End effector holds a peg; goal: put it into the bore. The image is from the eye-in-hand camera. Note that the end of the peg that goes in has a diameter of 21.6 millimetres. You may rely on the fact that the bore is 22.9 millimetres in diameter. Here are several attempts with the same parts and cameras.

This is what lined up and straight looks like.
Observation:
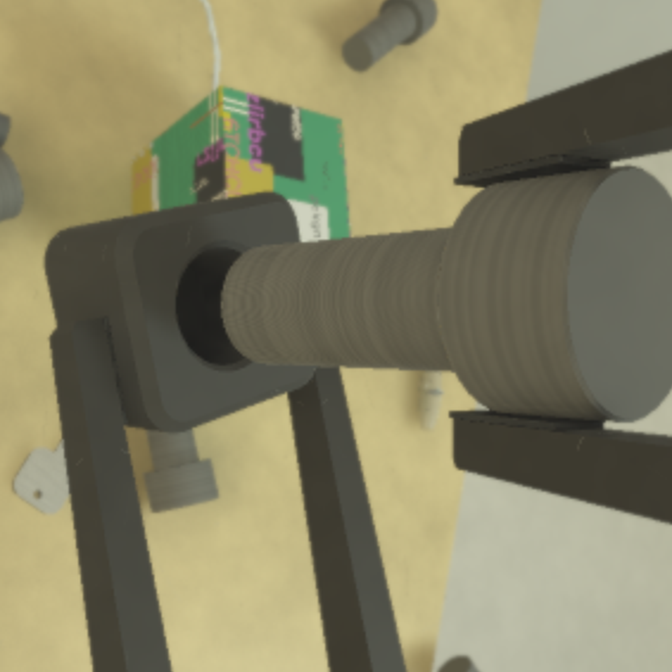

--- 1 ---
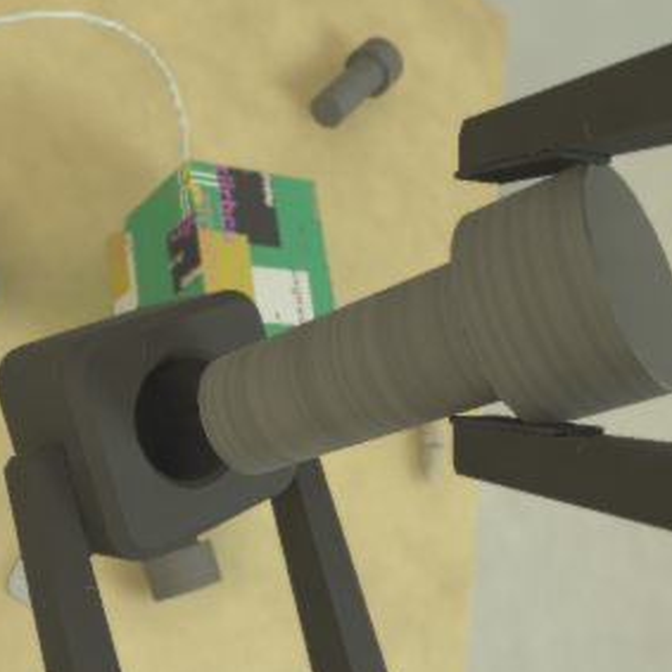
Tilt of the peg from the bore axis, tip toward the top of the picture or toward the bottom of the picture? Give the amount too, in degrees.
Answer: down, 13.7 degrees

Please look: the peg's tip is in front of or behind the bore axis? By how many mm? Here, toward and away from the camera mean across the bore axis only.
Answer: behind, 4.2 mm

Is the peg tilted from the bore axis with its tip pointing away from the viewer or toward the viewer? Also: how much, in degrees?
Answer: toward, 10.8 degrees

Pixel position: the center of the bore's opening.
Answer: [192, 417]
